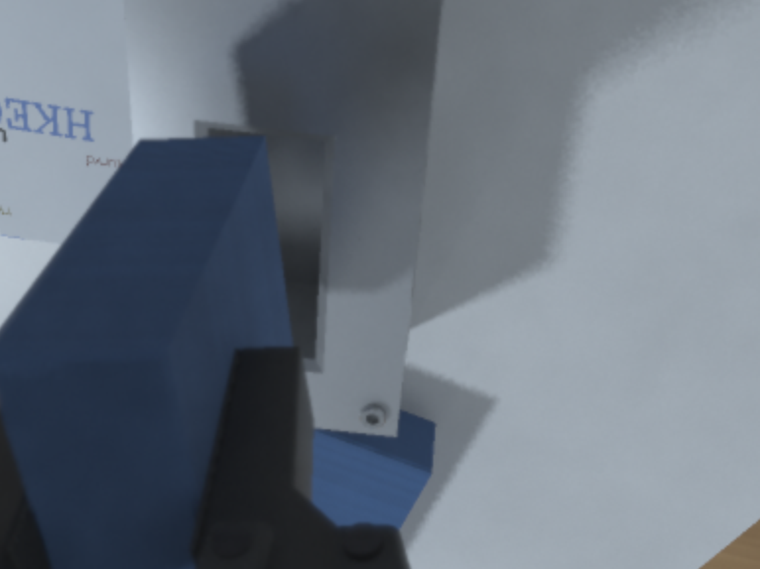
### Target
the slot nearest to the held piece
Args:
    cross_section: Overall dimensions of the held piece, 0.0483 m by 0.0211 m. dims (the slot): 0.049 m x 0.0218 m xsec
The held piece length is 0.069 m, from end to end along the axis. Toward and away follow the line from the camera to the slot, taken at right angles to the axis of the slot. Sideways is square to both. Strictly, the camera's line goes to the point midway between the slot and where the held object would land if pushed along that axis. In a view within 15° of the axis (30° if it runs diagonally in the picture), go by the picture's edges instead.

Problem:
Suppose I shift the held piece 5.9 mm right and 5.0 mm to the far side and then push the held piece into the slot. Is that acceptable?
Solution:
No. Swing the held piece's tail end 2° to the far side, pivoting on its leading end. Twist it 8° clockwise, as seen from its tail end. Then make that move, and guide it straight in.
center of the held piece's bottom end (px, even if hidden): x=224, y=265
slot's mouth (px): x=263, y=256
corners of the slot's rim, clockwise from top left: x=205, y=131, x=323, y=145, x=314, y=364, x=210, y=353
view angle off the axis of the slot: 31°
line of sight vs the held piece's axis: 30°
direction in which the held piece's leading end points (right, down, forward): [0.02, -0.55, 0.84]
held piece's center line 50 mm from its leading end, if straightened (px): x=148, y=438
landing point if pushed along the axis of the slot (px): x=243, y=223
